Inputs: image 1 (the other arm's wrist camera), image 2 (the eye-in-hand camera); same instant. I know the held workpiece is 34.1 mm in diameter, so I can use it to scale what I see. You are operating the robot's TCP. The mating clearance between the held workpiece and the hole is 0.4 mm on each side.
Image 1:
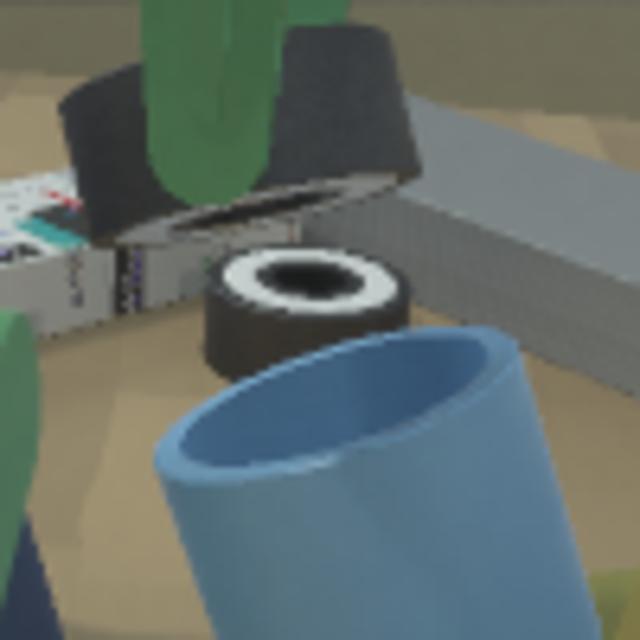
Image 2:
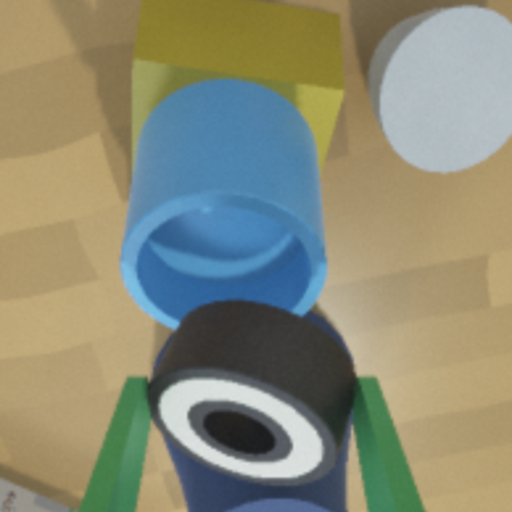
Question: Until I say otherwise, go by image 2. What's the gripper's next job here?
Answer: Tilt the held workpiece's rear end 17° right, pivoting on its leading end. Shift the held workpiece 7.7 mm left and 0.7 mm to the far side. Then guide it straight in.
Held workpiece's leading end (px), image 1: (257,210)
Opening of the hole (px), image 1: (334,396)
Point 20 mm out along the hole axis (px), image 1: (277,222)
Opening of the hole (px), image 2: (224,275)
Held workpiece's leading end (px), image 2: (263,367)
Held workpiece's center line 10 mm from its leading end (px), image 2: (247,412)
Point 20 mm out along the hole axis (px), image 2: (221,355)
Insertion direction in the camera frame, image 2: [0.00, -0.83, 0.56]
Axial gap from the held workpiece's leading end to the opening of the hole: 23.3 mm
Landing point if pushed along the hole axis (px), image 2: (262,273)
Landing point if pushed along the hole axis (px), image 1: (326,420)
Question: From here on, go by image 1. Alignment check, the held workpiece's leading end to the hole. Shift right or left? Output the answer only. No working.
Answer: Right
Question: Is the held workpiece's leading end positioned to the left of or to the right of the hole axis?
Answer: Left
